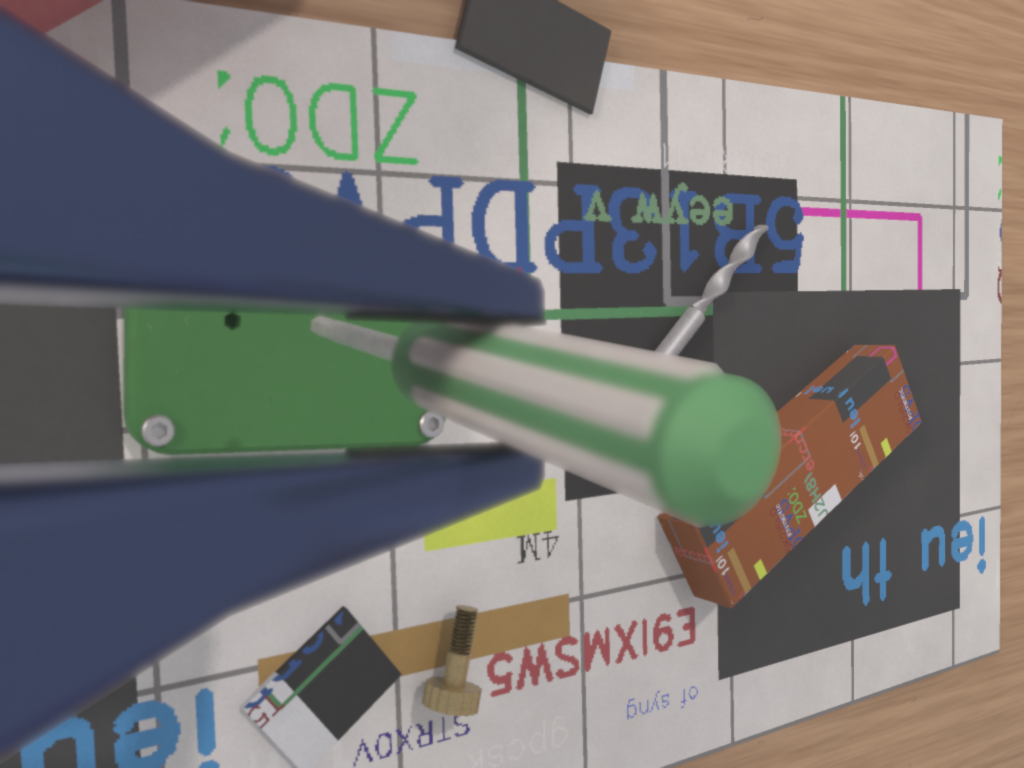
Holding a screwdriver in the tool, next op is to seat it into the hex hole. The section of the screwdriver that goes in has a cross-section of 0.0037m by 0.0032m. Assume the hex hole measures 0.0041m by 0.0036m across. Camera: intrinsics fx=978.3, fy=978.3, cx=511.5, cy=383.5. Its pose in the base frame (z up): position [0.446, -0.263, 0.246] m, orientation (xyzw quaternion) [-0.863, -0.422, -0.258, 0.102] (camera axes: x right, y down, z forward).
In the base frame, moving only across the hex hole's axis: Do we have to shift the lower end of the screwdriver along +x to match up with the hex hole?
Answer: no

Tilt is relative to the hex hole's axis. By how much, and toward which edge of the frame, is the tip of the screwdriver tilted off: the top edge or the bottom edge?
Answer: 6° toward the top edge

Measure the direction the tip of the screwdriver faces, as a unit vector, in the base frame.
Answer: [-0.04, 0.12, -0.99]

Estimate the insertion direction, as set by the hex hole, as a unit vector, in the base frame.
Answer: [0.00, 0.00, -1.00]

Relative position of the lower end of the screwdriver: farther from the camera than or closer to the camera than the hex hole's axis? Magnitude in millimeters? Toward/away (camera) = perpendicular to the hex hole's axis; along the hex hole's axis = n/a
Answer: 4 mm farther

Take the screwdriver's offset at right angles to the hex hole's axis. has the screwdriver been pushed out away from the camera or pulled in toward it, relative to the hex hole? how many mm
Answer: pushed out away from the camera, 4 mm

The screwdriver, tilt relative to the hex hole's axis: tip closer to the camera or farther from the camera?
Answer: farther

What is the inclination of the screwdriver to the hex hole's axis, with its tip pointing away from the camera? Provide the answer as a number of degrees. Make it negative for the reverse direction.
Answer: 4

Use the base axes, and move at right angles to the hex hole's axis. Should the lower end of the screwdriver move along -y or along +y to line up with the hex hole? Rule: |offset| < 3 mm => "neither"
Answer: neither

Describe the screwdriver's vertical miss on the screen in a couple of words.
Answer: Too far down

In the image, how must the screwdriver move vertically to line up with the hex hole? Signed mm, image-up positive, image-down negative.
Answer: +1 mm

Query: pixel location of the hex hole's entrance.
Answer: (232, 321)

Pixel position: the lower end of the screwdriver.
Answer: (319, 325)

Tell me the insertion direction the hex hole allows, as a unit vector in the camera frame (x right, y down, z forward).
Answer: [-0.53, -0.04, 0.85]

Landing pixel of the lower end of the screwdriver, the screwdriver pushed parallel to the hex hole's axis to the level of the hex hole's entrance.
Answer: (249, 327)

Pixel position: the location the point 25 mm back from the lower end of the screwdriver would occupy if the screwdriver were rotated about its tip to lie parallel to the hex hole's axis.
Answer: (375, 324)

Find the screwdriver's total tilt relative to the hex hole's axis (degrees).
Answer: 7
